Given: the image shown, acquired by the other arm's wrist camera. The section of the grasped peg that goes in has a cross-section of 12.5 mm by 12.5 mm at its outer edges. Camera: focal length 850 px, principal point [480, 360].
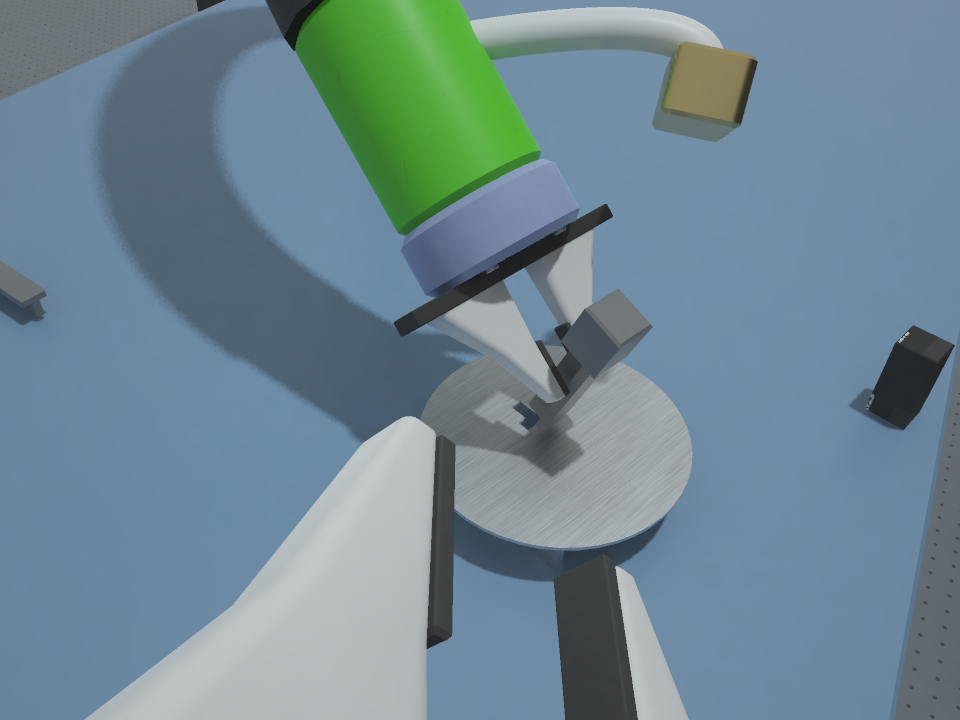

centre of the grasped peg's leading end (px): [541, 414]
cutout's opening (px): [528, 412]
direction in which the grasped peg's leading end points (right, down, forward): [-0.30, 0.50, 0.81]
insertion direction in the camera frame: [-0.02, 0.74, 0.67]
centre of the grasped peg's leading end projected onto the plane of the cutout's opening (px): [540, 421]
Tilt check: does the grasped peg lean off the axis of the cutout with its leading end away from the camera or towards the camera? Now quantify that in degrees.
14° away
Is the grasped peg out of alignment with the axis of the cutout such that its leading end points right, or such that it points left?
left
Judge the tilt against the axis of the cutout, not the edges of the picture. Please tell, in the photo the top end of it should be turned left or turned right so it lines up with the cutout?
left
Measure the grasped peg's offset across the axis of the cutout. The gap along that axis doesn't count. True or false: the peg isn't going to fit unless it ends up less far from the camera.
False
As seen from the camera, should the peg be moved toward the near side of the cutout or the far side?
far
